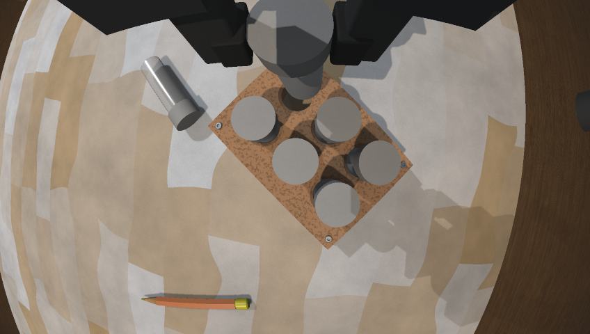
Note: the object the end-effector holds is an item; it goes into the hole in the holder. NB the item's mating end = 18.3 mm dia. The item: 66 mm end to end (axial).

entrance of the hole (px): [297, 95]
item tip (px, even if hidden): [303, 82]
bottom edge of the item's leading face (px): [303, 98]
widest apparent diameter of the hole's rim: 32 px
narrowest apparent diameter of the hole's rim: 30 px
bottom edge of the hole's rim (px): [297, 110]
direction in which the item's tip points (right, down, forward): [0.09, -0.11, 0.99]
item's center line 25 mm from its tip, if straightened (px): [304, 63]
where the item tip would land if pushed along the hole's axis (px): [302, 98]
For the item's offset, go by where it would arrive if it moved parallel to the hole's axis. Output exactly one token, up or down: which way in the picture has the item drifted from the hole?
down
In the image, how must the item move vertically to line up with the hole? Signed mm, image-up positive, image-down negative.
+2.1 mm
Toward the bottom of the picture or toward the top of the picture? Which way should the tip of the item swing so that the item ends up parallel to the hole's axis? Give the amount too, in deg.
5° down
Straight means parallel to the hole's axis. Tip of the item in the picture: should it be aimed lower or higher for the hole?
lower
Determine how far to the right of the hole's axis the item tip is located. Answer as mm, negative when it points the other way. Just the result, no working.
+3.3
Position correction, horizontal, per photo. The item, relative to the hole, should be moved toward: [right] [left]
Left
